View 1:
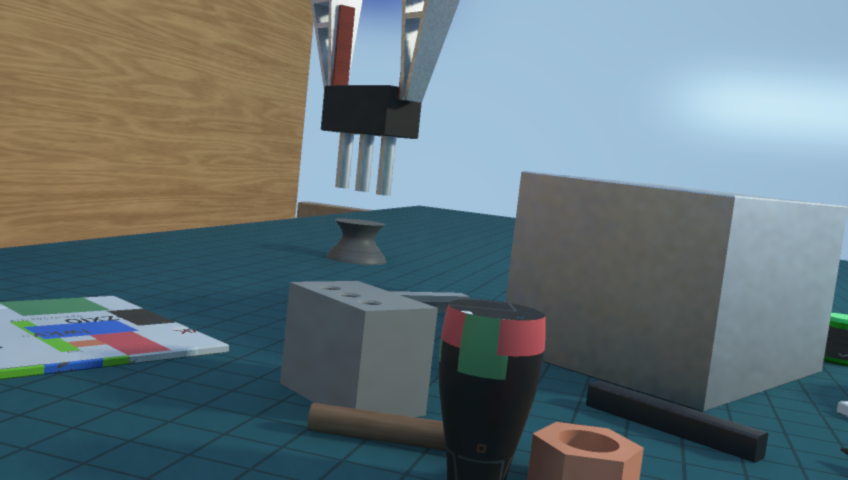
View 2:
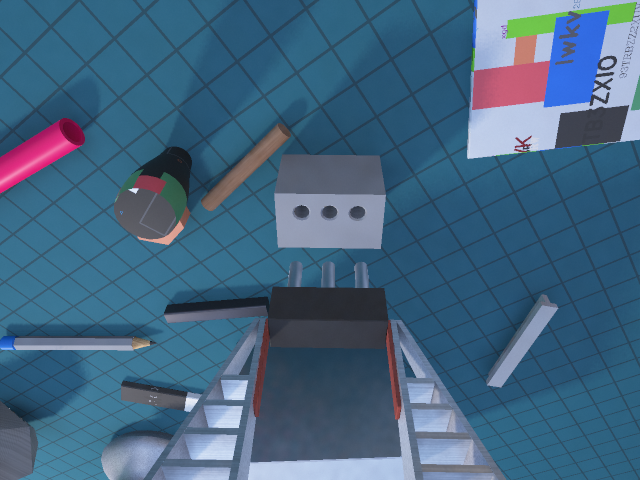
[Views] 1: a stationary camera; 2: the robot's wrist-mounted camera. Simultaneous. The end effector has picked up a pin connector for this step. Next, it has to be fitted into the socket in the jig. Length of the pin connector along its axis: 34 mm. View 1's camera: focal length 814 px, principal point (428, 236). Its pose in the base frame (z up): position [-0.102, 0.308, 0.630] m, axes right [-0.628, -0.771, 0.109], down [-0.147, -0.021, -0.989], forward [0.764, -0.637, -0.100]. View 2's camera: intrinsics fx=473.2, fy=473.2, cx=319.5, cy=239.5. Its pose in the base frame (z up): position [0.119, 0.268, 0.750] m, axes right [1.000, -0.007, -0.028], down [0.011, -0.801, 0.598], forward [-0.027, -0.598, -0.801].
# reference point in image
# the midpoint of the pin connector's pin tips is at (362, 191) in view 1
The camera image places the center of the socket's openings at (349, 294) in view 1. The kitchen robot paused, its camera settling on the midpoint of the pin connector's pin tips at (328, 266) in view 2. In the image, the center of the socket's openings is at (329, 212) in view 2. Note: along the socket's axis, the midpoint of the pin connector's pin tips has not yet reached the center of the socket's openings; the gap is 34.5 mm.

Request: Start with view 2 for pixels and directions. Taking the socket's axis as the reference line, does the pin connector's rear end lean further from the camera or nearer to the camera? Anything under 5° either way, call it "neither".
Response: neither

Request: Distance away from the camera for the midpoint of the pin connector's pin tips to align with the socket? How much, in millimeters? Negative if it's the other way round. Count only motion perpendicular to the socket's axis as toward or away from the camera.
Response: -0.9

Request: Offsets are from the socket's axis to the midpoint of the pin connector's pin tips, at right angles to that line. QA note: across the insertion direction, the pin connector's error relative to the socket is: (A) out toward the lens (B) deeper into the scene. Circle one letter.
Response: B
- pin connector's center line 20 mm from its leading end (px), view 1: (367, 129)
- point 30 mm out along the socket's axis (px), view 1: (358, 204)
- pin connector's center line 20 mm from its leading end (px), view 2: (328, 304)
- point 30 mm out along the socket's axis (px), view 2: (328, 256)
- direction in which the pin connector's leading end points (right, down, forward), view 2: [0.02, -0.60, 0.80]
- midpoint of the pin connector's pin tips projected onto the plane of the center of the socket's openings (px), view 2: (329, 214)
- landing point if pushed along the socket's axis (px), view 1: (351, 294)
